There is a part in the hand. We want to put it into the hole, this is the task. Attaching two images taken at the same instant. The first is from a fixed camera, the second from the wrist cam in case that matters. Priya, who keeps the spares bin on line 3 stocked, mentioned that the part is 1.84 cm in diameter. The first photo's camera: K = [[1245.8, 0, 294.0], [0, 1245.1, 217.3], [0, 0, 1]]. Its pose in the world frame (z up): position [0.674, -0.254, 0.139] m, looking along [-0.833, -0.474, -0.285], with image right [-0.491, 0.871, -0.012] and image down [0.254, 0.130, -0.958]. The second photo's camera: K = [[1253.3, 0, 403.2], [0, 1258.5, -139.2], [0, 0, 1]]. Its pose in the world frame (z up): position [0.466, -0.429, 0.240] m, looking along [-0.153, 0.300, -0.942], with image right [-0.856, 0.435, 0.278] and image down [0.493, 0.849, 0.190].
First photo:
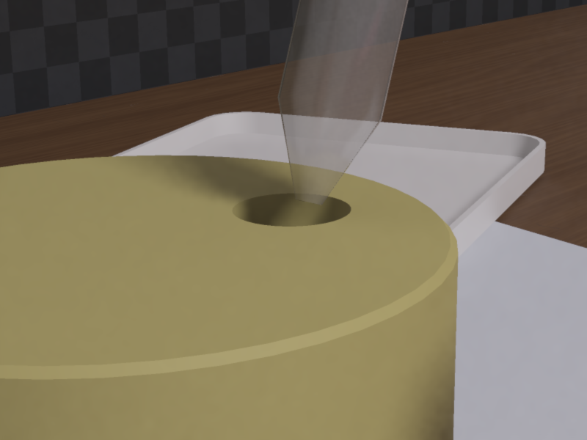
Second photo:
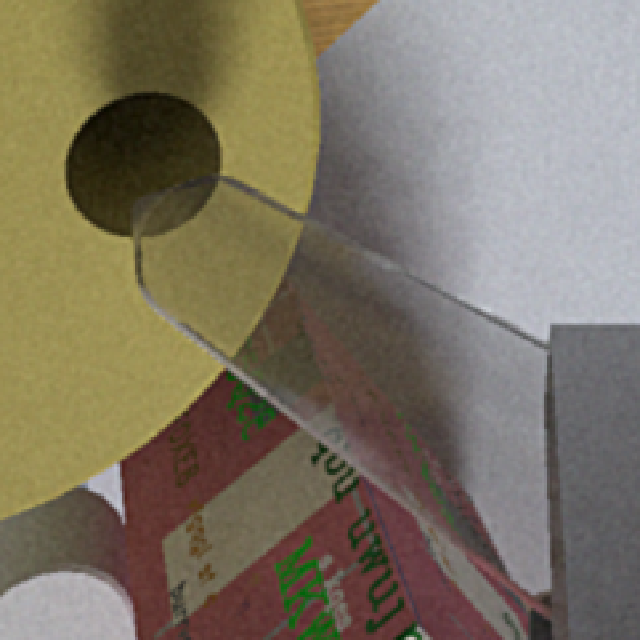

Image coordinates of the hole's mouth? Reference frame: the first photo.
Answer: (291, 209)
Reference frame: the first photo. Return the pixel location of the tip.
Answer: (308, 202)
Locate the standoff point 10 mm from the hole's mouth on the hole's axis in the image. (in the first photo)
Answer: (290, 154)
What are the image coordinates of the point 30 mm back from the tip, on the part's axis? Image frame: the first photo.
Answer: (346, 32)
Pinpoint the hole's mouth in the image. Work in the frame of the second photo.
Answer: (144, 165)
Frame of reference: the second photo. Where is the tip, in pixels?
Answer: (147, 212)
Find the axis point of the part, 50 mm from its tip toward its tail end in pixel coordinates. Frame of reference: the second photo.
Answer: (355, 346)
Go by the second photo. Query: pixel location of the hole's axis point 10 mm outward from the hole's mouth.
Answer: (151, 198)
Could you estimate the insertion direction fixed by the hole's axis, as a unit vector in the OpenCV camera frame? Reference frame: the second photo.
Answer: [-0.28, -0.19, 0.94]
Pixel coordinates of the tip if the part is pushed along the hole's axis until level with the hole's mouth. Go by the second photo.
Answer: (145, 203)
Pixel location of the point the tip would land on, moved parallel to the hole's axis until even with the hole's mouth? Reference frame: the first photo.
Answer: (308, 216)
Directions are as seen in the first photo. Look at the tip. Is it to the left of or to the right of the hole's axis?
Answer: right
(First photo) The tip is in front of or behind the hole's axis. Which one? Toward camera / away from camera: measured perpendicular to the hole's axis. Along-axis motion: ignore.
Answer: in front
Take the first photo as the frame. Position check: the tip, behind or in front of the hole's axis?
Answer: in front
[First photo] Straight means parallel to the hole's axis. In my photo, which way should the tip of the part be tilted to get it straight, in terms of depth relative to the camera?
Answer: Away from the camera
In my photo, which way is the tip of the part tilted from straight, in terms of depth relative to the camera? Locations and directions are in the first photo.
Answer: Toward the camera
